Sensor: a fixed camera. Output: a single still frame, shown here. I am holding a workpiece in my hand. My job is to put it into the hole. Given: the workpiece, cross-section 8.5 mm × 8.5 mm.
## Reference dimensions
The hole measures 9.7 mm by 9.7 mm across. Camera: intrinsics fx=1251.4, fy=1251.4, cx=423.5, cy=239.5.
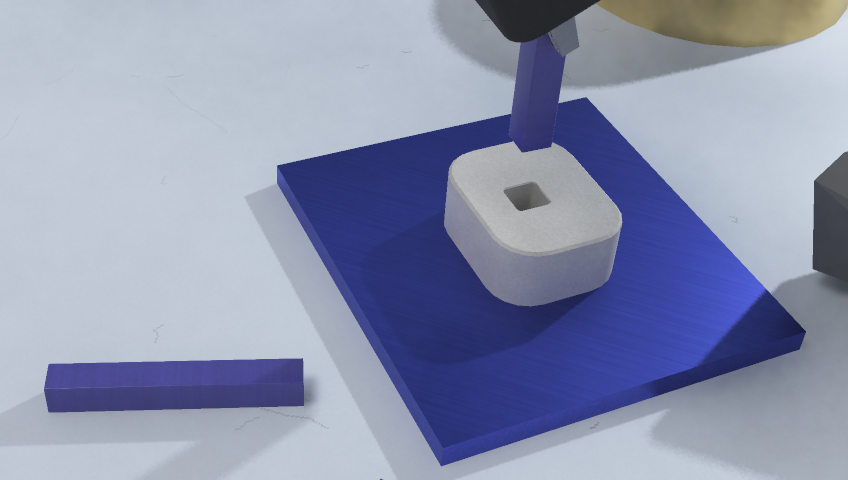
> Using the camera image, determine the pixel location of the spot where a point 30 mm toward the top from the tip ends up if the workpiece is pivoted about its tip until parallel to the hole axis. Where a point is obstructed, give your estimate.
[544, 39]
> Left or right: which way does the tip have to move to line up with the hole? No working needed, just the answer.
Right
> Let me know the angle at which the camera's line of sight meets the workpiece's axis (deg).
54°
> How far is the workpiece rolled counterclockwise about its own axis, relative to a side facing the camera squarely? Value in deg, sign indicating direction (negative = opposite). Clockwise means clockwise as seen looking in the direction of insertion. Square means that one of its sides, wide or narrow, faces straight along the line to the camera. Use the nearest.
30
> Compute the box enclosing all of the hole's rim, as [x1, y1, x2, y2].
[502, 181, 551, 210]
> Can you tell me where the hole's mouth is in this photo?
[526, 195]
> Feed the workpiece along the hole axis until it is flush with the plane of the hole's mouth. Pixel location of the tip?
[521, 197]
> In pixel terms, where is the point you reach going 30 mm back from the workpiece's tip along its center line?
[544, 39]
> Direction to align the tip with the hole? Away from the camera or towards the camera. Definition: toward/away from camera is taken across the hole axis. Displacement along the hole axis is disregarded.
Away
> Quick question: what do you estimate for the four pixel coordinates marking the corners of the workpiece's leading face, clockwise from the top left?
[507, 133], [537, 128], [552, 147], [521, 152]
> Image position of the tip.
[529, 140]
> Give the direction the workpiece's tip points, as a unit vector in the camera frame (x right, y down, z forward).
[-0.06, 0.76, 0.65]
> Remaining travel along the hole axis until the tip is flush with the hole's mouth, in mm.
18.7 mm
